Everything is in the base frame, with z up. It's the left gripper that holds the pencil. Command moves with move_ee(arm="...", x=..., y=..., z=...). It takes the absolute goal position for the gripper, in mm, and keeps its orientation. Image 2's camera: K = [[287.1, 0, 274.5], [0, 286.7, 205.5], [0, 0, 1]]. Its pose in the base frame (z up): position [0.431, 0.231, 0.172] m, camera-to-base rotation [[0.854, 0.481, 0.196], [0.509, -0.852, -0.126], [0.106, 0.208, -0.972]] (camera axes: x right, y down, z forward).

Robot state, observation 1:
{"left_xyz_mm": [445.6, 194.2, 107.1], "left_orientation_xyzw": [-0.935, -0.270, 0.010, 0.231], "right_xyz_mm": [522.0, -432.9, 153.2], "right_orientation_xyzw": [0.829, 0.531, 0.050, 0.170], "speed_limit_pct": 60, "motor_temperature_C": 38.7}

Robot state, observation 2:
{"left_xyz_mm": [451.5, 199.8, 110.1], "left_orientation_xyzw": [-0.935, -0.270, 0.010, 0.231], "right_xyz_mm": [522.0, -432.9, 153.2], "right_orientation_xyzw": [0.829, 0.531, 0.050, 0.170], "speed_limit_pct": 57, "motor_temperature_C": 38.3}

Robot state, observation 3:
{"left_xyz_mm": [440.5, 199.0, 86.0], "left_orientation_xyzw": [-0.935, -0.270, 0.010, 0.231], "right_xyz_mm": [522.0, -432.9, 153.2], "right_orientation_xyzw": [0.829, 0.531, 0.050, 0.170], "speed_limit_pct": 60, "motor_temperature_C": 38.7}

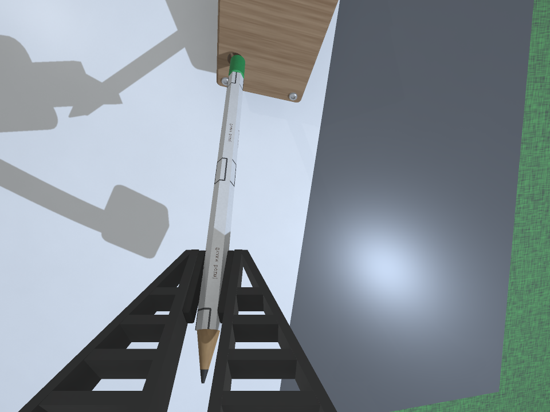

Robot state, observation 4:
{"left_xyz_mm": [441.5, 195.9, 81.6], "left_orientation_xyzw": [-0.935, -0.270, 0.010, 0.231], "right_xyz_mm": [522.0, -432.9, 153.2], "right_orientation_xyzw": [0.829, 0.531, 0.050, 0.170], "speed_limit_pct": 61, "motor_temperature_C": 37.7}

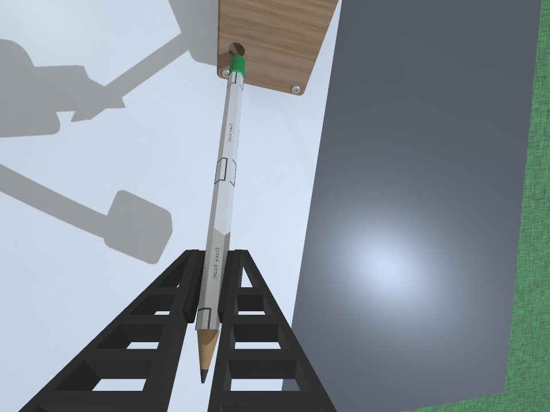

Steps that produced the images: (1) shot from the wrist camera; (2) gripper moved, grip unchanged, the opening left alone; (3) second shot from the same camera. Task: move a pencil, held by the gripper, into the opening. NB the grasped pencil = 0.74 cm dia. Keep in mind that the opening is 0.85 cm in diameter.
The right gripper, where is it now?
[522.0, -432.9, 153.2]
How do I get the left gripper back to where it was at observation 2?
move_ee(arm="left", x=451.5, y=199.8, z=110.1)
